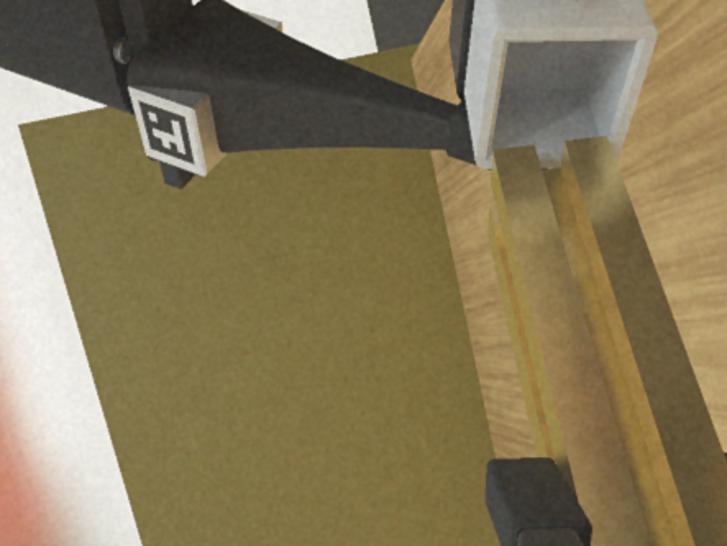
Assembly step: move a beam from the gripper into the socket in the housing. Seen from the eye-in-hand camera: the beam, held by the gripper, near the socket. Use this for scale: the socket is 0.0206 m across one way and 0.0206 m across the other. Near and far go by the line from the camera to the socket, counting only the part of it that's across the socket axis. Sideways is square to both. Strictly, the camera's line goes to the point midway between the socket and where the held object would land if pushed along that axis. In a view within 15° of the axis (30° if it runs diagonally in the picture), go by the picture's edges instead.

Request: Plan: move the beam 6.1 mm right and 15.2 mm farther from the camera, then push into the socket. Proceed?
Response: Not yet. That move goes the wrong way. Tilt the beam's rear end 2 deg left, pivoting on its leading end. Turn it 5 deg clockwise, as seen from its rear end. Move the beam 6.1 mm right and 15.2 mm closer to the camera. Then push it straight in.

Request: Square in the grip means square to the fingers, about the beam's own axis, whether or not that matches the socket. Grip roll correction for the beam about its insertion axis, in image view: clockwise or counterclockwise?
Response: clockwise

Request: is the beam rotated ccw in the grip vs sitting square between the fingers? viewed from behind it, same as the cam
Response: yes

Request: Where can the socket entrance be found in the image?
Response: (560, 103)

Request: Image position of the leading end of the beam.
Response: (543, 188)

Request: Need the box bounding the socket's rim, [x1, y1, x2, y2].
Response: [491, 43, 638, 156]

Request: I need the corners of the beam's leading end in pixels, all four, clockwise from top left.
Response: (492, 149), (606, 135), (589, 223), (487, 236)

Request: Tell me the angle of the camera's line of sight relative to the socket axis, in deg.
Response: 36

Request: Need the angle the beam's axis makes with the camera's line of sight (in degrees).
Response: 42

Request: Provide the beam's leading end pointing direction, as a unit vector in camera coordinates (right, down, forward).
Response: [-0.07, -0.85, 0.53]

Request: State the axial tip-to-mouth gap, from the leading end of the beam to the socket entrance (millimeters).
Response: 1.5

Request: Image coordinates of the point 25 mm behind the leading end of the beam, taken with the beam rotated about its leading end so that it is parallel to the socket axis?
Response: (565, 287)

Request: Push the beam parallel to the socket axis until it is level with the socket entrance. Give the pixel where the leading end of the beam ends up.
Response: (542, 183)

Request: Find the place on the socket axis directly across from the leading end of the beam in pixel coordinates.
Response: (561, 108)
